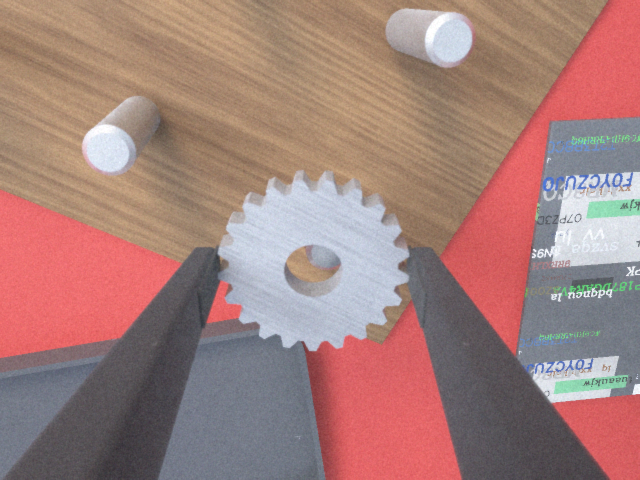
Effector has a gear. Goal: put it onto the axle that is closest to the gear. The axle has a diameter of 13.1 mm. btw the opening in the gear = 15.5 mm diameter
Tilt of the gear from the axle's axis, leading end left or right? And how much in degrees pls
right, 7°

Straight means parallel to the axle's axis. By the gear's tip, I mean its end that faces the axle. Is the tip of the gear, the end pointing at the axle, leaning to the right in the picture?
Yes

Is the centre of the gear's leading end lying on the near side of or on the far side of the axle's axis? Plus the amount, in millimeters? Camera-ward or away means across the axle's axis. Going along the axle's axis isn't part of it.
near side, 1.7 mm

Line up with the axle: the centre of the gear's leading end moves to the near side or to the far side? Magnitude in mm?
far side, 1.7 mm
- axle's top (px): [329, 251]
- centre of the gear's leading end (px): [313, 257]
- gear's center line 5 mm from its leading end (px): [313, 266]
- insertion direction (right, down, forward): [-0.12, -0.40, 0.91]
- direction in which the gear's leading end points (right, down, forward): [0.00, -0.41, 0.91]
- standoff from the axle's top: 4.5 mm
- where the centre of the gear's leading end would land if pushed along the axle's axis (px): [312, 251]
